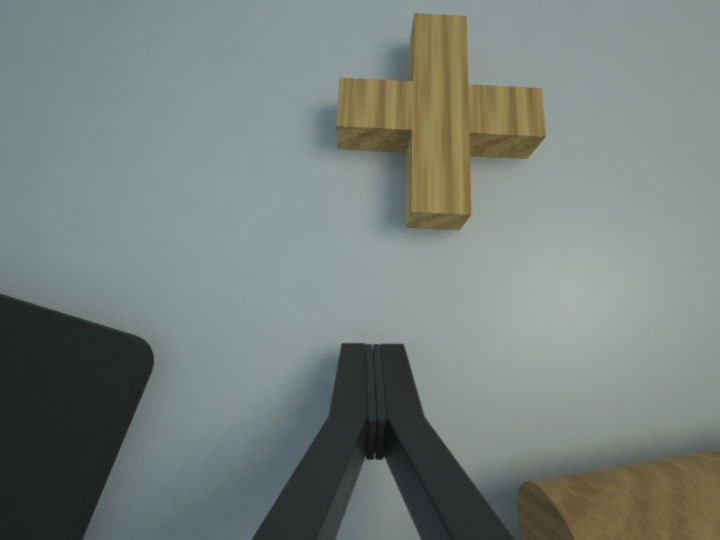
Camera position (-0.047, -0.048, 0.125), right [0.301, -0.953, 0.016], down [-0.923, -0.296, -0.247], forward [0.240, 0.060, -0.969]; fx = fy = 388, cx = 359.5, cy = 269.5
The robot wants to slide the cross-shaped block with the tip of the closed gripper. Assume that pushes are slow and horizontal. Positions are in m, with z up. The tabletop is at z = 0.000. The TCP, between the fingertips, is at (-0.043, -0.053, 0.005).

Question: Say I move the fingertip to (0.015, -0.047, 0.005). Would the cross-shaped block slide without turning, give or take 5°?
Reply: Yes

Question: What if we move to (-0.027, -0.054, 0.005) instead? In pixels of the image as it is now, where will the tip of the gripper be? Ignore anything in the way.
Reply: (391, 311)

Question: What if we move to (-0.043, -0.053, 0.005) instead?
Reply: (372, 362)

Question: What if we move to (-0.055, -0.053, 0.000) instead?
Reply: (359, 401)

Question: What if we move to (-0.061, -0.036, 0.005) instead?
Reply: (299, 405)
